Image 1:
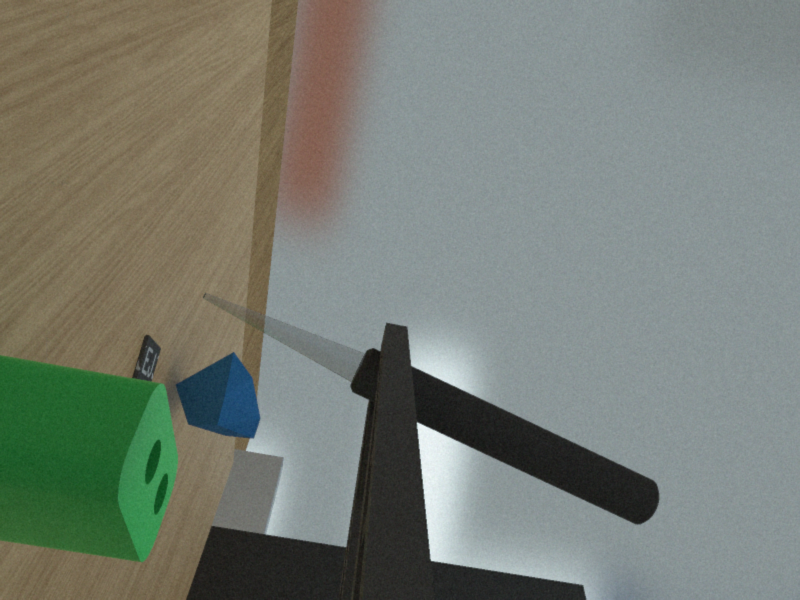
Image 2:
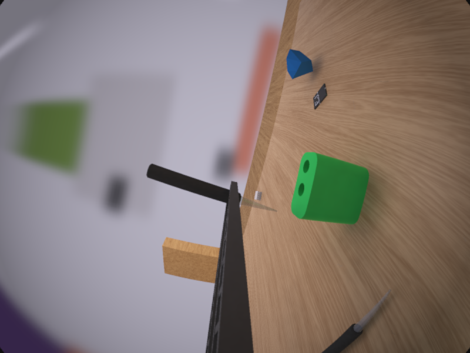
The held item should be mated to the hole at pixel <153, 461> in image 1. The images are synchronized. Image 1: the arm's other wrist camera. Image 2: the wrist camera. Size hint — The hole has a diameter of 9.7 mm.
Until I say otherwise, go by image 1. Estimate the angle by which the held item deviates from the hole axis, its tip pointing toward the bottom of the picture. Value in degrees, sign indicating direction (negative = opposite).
-14.7
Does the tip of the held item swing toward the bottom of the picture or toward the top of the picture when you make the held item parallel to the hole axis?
Down
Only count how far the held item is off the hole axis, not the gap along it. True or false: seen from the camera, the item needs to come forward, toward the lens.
False
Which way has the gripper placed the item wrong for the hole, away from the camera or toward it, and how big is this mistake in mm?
Toward the camera, 7.2 mm.
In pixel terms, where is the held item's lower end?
(204, 295)
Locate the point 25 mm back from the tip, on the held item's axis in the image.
(309, 344)
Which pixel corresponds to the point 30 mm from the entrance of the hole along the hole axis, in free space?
(289, 484)
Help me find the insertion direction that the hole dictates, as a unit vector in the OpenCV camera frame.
[-0.98, -0.19, -0.08]
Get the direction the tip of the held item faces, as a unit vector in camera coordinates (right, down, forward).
[-0.90, -0.43, -0.07]
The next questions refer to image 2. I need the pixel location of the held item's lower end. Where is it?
(276, 211)
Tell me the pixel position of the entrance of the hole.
(301, 189)
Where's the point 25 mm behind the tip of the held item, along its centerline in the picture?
(252, 203)
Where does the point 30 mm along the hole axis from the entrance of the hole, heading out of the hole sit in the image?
(261, 182)
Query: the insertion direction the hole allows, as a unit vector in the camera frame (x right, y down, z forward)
[0.98, 0.19, 0.08]
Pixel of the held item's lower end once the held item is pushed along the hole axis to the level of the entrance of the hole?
(281, 211)
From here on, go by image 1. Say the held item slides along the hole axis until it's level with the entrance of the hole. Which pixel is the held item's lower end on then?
(184, 291)
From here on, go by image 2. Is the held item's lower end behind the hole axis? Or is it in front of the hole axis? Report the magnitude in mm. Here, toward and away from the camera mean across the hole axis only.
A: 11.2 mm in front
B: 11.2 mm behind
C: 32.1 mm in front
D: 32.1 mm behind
D
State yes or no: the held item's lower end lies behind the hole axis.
Yes
